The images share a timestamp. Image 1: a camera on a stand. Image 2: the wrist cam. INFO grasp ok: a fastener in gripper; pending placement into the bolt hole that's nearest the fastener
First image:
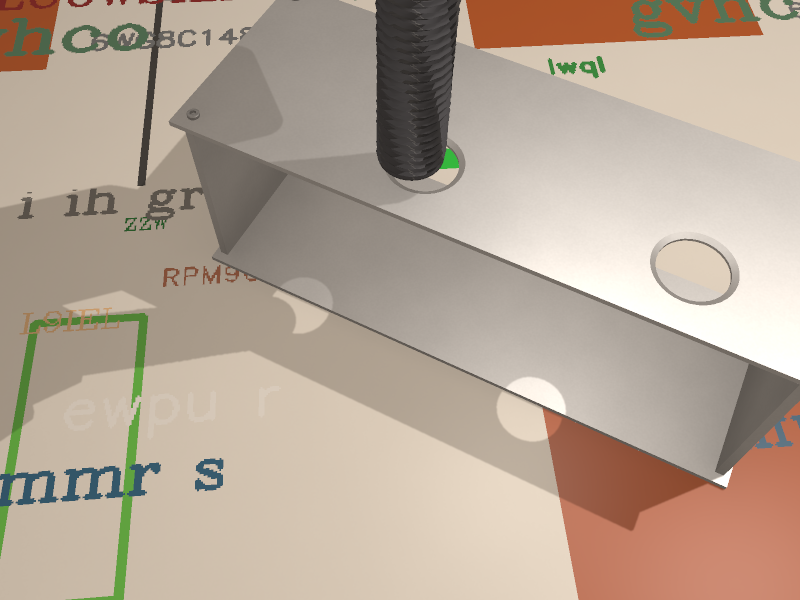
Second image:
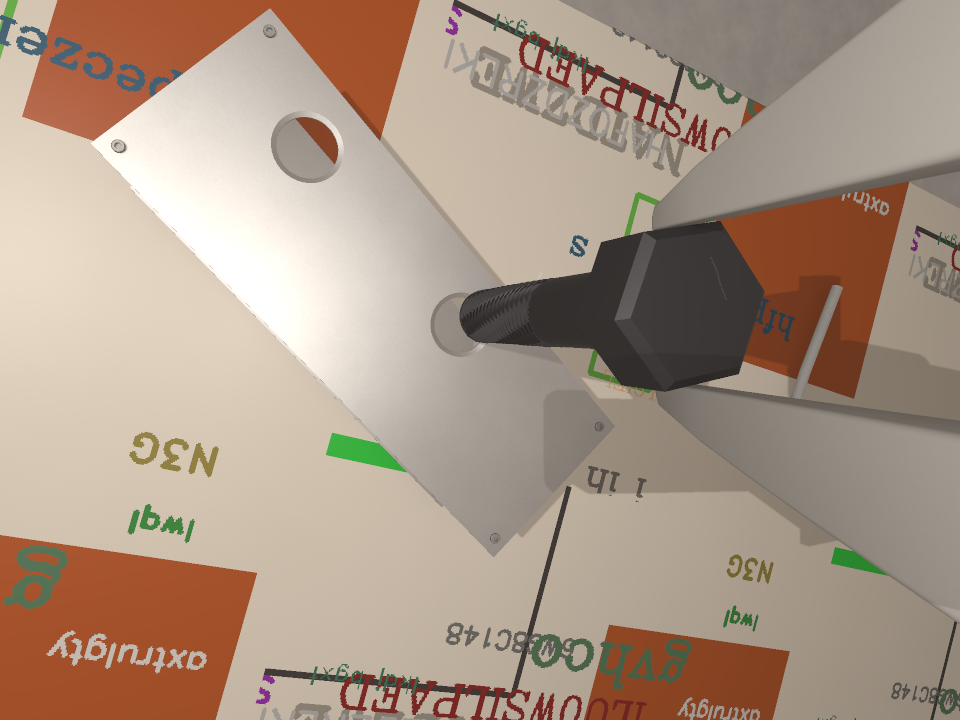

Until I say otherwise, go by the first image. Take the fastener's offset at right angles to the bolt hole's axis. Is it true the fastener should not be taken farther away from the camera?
No
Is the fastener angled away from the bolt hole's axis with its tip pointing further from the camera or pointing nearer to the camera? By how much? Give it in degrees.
Further, 1°
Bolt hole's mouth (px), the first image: x=424, y=161
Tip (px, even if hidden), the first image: x=410, y=155
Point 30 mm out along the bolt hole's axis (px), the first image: x=428, y=87
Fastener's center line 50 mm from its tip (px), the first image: x=417, y=15
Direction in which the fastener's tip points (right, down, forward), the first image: [-0.02, 0.51, 0.86]
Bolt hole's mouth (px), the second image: x=461, y=324
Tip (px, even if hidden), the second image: x=483, y=316
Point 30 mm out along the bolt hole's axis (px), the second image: x=489, y=325
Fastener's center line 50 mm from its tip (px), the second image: x=540, y=313
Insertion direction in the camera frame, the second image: [-0.34, -0.06, 0.94]
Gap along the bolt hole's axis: 8.5 mm
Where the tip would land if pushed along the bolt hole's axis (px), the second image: x=476, y=316
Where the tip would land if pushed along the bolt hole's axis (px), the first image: x=410, y=174
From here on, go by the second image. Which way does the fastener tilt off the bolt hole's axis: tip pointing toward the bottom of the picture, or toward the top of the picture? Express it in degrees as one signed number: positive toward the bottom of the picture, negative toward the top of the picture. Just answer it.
+1
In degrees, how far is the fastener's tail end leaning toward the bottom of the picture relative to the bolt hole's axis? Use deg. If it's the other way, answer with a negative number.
-1
